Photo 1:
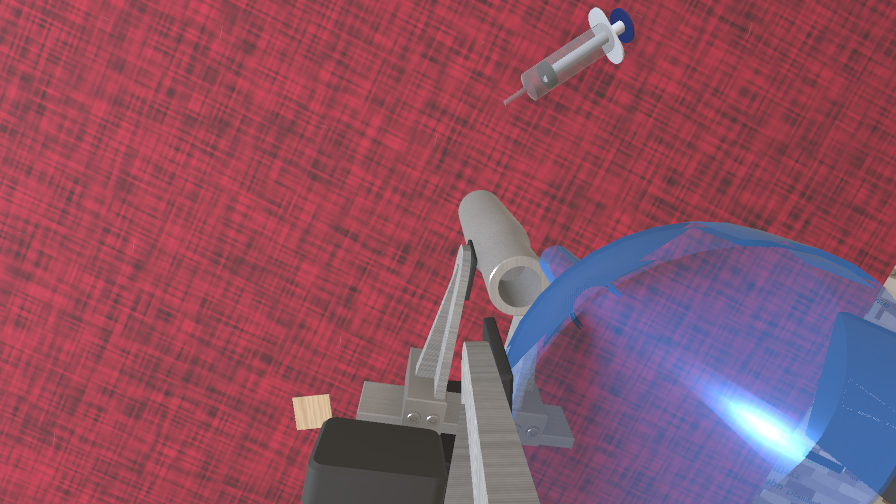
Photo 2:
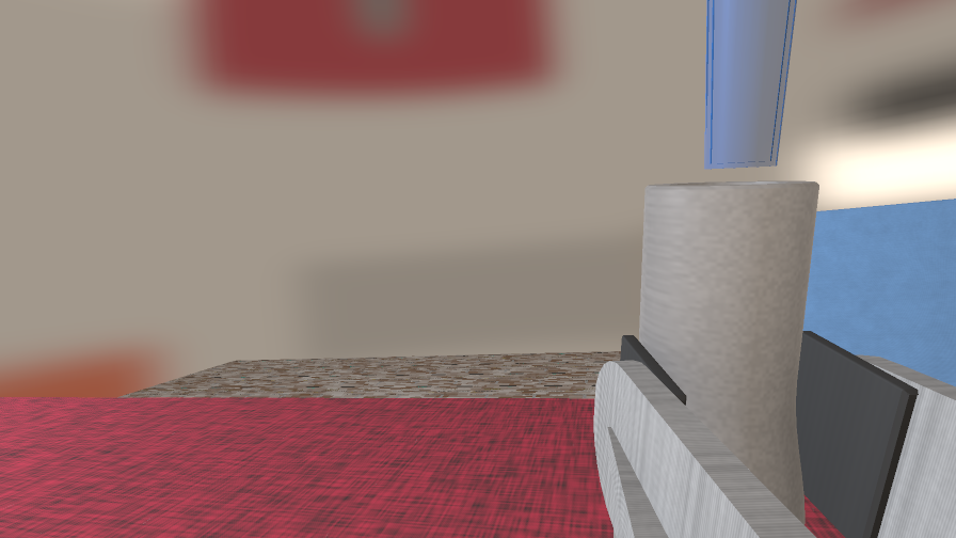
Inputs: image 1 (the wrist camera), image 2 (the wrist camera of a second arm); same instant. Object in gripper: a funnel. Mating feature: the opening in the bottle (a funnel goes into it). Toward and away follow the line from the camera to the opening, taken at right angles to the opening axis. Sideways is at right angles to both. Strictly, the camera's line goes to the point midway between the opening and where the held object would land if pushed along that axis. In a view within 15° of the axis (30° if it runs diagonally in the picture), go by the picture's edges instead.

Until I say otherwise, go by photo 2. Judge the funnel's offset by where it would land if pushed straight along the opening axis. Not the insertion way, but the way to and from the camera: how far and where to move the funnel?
14.0 mm closer to the camera
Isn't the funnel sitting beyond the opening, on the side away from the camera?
Yes
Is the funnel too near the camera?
No
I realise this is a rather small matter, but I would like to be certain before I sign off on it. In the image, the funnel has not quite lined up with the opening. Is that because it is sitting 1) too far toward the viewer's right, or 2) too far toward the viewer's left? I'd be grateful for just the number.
1
